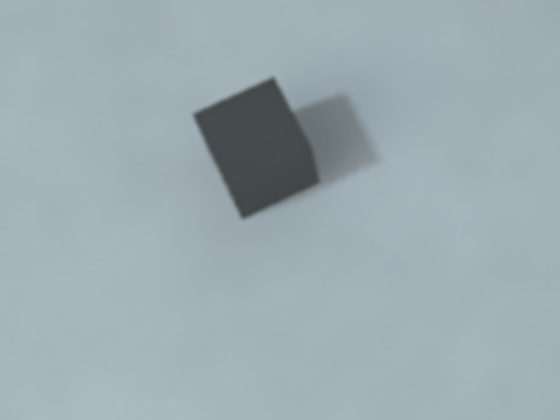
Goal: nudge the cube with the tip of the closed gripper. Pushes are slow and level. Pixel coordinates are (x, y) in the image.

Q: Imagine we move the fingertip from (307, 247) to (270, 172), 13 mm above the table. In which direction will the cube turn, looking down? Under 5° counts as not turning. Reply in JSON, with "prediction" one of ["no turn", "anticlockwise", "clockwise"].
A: {"prediction": "no turn"}
